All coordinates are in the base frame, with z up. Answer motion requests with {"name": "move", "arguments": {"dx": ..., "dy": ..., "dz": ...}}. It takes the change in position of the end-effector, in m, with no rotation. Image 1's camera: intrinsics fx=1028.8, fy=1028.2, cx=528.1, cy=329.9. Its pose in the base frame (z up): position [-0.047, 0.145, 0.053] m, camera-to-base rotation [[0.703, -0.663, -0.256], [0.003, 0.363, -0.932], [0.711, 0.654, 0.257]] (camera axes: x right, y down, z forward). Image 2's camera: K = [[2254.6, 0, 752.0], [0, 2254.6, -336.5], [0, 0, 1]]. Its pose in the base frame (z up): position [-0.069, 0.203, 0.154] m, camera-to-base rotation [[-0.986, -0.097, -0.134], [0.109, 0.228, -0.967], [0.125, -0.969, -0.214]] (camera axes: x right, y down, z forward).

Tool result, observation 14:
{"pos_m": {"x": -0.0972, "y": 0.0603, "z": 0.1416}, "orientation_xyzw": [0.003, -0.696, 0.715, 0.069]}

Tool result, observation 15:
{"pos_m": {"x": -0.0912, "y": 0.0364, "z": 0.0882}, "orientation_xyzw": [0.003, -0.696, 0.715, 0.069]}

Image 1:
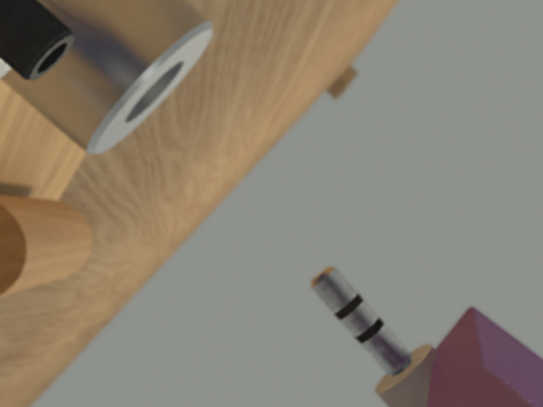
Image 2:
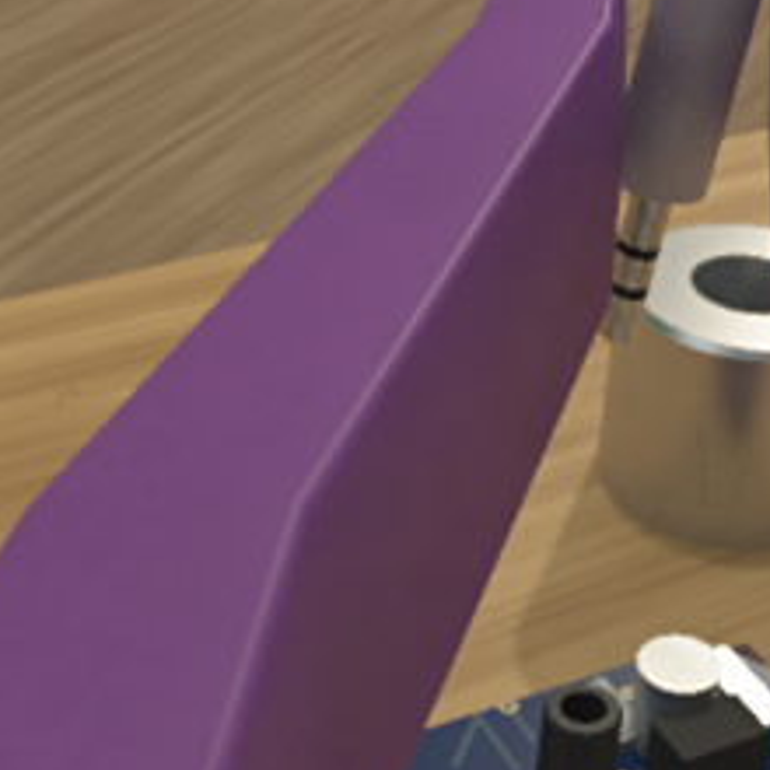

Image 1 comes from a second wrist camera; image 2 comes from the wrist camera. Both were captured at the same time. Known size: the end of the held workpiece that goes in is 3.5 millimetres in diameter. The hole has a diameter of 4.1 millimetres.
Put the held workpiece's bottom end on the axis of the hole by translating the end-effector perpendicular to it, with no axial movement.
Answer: {"name": "move", "arguments": {"dx": -0.0012, "dy": 0.0006, "dz": 0.0000}}
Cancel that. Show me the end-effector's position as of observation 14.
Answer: {"x": -0.0972, "y": 0.0603, "z": 0.1416}
